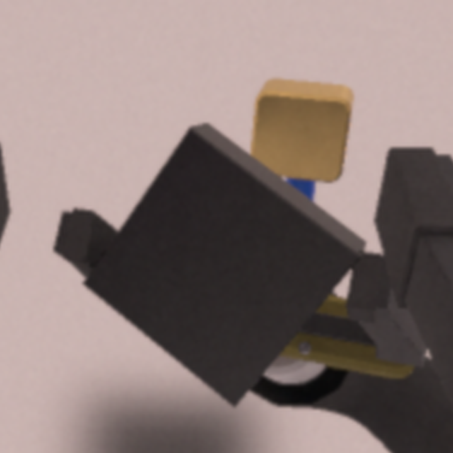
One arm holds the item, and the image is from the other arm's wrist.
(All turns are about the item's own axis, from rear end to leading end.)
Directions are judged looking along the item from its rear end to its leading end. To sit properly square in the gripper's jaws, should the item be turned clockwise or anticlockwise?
Clockwise
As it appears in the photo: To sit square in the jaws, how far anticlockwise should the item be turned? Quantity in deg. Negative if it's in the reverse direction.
30
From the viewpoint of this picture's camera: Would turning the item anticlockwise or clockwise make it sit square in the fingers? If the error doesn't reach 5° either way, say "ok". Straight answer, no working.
Anticlockwise
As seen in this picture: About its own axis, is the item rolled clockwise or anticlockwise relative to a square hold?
Clockwise
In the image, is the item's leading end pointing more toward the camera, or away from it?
Toward
